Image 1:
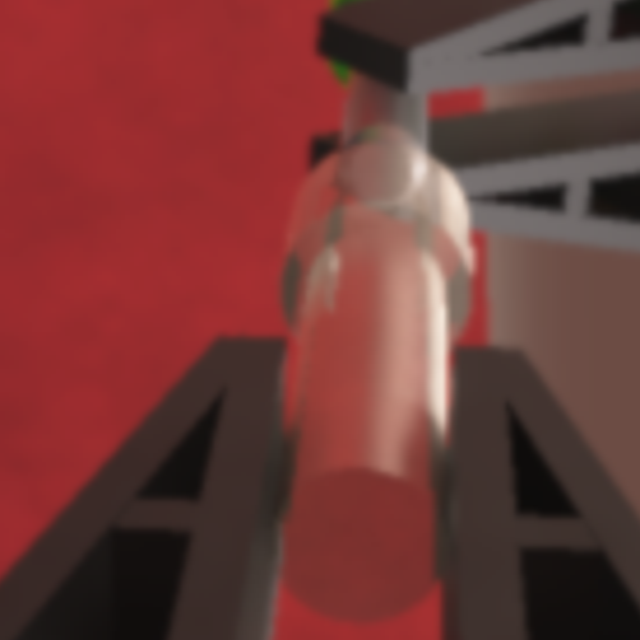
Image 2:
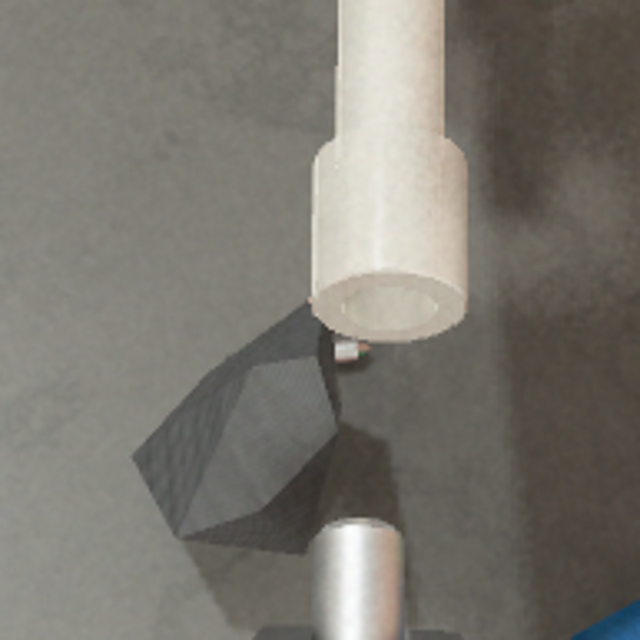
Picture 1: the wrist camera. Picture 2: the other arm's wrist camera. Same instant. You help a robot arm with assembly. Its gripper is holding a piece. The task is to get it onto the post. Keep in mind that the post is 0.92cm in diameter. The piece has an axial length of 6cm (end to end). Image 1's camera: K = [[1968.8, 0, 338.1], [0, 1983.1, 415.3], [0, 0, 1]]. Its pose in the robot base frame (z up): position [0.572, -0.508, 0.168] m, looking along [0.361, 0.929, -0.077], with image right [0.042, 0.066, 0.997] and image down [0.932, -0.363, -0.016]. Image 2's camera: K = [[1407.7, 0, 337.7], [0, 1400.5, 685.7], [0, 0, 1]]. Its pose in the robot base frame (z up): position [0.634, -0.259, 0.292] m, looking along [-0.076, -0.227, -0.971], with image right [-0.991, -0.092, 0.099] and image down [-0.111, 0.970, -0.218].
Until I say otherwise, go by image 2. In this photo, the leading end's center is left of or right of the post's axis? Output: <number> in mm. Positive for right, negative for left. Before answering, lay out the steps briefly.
Leading end at (389, 308), post at (359, 528)
Gap along the axis ≈ 24.1 mm
Pushed straight on, it lands at (387, 528)
Its miss has a component of 28.3 px right
Scale that way ≈ 9.86 px/mm
Offset = 28.3 / 9.86 = 2.9 mm
Answer: 2.9

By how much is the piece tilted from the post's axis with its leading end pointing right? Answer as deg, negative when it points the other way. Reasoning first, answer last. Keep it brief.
Leading end at (389, 308)
30 mm back along its center line: (391, 55)
If it were straight, that would be at (391, 55)
The difference has a component of 0.0 px right
At about 9.17 px/mm, that's 0.0 / 9.17 = 0.0 mm
Its rear end leans asin(0.0 / 30) = 0° that way
Answer: 0

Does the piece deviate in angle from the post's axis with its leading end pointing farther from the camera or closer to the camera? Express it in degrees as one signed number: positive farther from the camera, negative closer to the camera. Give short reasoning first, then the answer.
Leading end at (389, 308)
30 mm back along its center line: (391, 55)
If it were straight, that would be at (391, 55)
The difference has a component of 0.0 px farther from the camera
At about 5.85 px/mm, that's 0.0 / 5.85 = 0.0 mm
Its rear end leans asin(0.0 / 30) = 0° that way
Answer: 0
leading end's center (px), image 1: (380, 226)
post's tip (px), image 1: (381, 171)
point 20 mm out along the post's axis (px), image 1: (377, 239)
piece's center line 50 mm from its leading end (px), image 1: (363, 477)
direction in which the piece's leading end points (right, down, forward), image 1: [0.04, -0.44, 0.90]
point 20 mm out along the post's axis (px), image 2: (361, 345)
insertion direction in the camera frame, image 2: [-0.01, 0.98, -0.20]
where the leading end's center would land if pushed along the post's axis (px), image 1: (385, 144)
